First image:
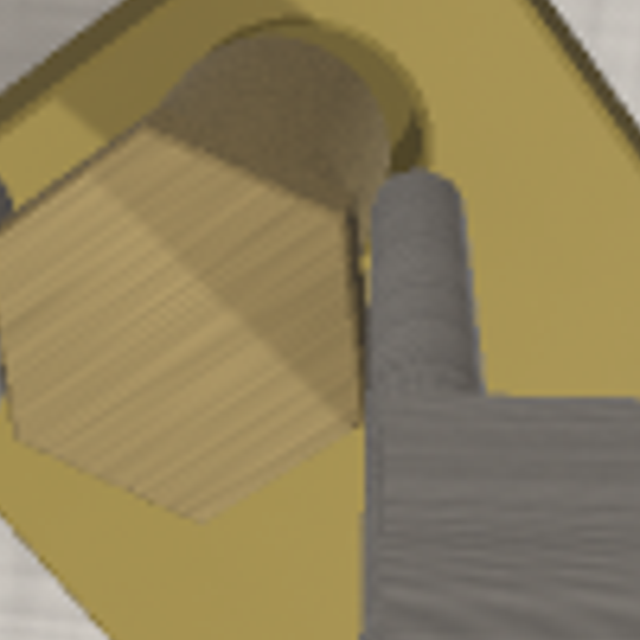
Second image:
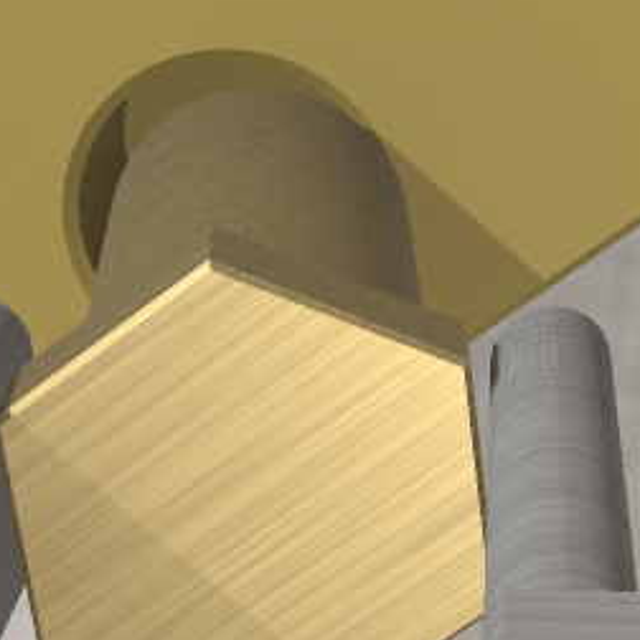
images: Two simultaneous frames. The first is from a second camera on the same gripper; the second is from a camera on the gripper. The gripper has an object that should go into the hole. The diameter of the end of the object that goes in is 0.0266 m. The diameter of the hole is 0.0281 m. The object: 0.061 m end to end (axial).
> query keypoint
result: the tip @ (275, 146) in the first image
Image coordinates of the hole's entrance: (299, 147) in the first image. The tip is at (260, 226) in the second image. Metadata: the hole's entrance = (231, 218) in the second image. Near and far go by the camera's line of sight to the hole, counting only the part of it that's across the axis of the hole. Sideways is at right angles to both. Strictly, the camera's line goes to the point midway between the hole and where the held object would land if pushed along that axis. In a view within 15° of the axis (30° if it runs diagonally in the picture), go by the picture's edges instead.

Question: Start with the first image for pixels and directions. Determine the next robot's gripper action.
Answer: Swing the object's back end 5° right, pivoting on its tip. Move the object 2.8 mm right. Then push it straight in.
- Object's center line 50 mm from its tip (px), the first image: (197, 289)
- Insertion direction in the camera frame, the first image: [0.07, -0.38, 0.92]
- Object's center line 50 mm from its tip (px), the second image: (252, 449)
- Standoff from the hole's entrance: 1.2 mm
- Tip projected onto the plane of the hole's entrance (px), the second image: (261, 223)
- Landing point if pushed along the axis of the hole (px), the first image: (275, 143)
